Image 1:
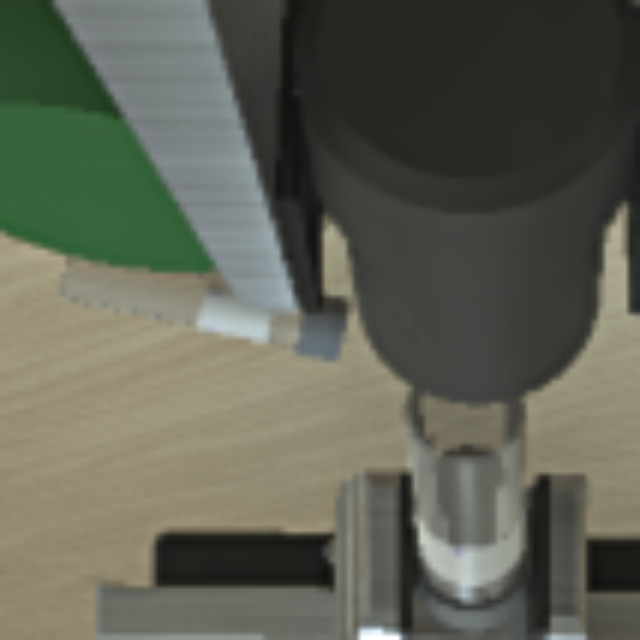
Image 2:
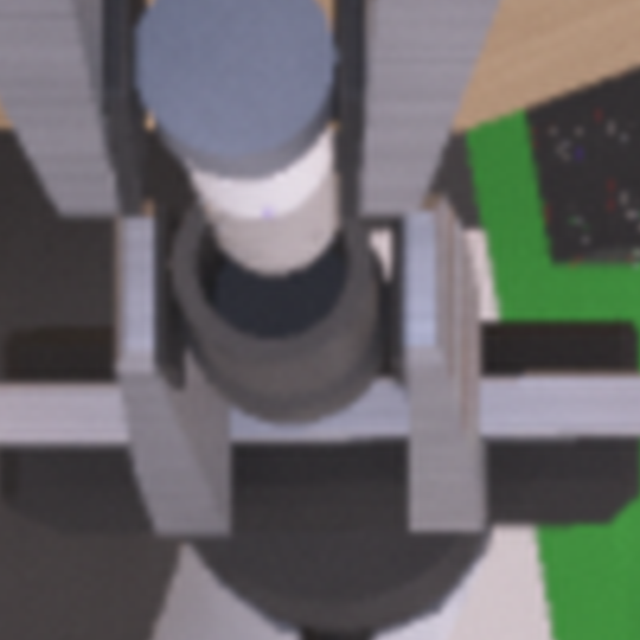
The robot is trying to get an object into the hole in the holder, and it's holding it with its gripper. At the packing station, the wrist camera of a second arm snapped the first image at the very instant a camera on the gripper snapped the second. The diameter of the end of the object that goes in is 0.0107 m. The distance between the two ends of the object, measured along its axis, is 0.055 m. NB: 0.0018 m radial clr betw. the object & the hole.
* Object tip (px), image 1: (464, 406)
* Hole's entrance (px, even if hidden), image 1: (478, 292)
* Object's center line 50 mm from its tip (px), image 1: (472, 560)
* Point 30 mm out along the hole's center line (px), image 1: (483, 416)
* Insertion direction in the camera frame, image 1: [0.00, -0.32, -0.95]
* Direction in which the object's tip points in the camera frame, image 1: [0.00, -0.33, -0.95]
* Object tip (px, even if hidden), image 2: (274, 211)
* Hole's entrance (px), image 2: (272, 263)
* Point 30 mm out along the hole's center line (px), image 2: (254, 204)
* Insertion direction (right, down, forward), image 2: [0.02, 0.14, 0.99]
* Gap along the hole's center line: 27.0 mm
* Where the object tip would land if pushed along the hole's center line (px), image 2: (289, 263)
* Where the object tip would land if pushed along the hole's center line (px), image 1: (458, 292)
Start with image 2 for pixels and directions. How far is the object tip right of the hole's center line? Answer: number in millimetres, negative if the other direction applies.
1.6
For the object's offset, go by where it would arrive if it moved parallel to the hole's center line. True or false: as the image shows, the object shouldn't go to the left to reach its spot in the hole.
False
